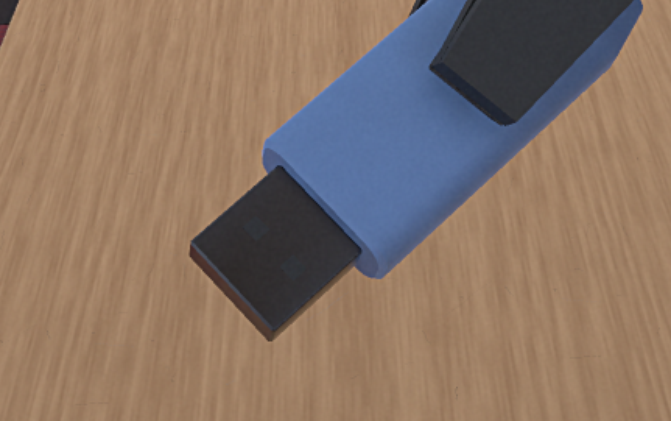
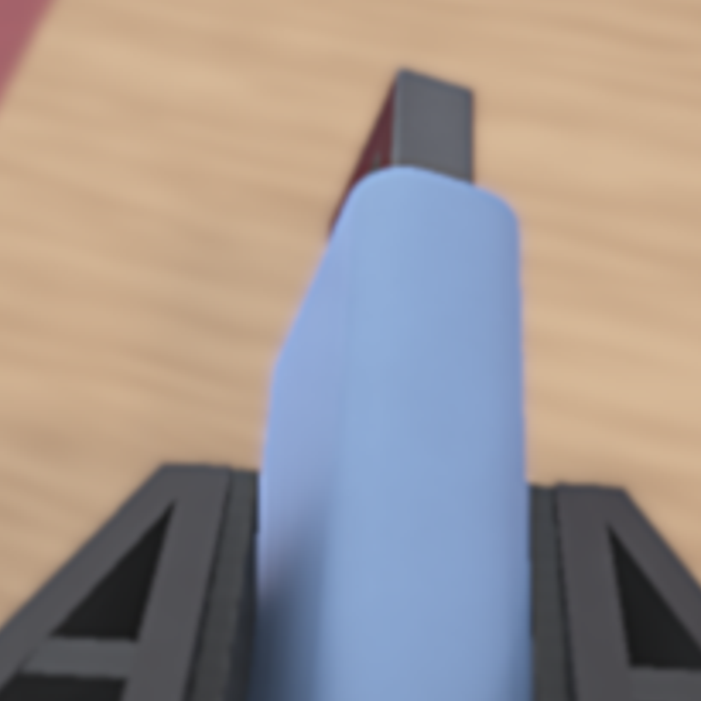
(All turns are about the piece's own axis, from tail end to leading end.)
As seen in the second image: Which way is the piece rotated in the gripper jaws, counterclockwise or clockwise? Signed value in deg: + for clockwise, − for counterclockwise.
+17.6
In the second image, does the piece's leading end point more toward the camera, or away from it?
Away
